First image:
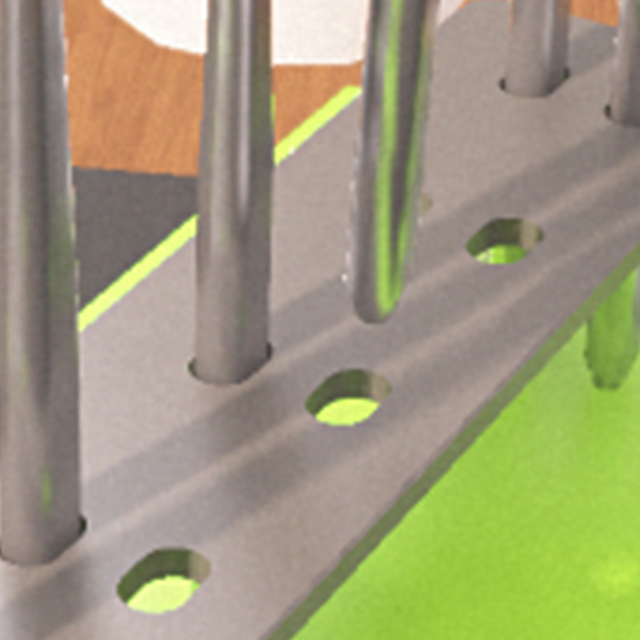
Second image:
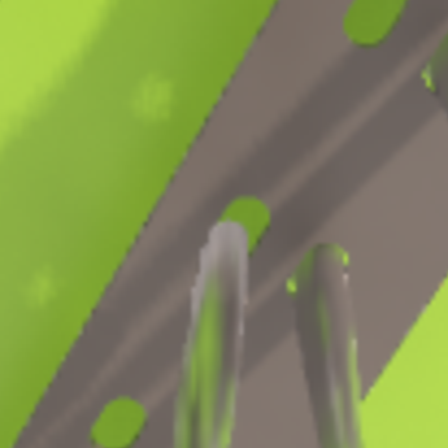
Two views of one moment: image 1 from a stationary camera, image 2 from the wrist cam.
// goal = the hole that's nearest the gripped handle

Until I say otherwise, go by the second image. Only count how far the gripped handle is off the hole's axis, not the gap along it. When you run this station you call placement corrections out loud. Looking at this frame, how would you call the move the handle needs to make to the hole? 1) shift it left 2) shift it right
2
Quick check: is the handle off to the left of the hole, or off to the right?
It's off to the left.
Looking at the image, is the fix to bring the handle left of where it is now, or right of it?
The fix is to bring it right.
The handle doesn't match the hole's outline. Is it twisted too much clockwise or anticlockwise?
anticlockwise
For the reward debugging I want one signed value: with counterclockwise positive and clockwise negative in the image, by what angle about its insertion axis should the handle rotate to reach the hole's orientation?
-10°
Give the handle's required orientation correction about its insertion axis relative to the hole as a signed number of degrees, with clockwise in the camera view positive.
10°
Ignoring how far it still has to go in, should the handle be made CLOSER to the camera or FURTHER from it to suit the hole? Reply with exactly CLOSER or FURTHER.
FURTHER
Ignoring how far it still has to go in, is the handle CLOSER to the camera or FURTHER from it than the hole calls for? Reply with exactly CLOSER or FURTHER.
CLOSER
